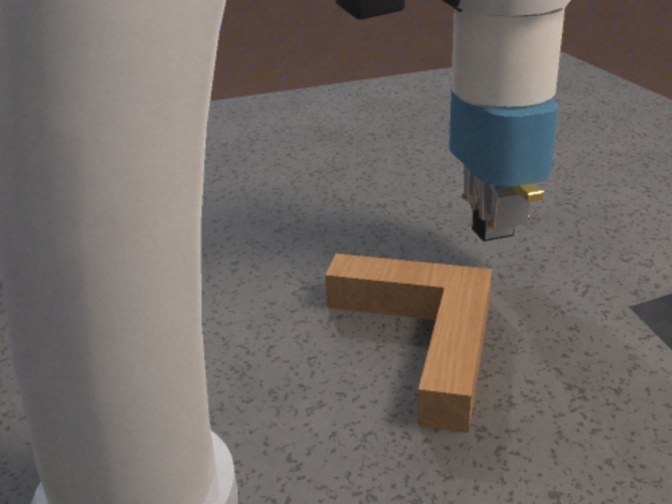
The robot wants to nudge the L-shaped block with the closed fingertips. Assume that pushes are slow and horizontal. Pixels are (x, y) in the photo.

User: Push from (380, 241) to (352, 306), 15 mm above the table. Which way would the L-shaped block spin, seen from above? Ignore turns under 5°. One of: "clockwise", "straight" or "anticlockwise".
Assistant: anticlockwise

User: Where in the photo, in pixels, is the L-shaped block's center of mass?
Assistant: (429, 317)

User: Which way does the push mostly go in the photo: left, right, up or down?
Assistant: down
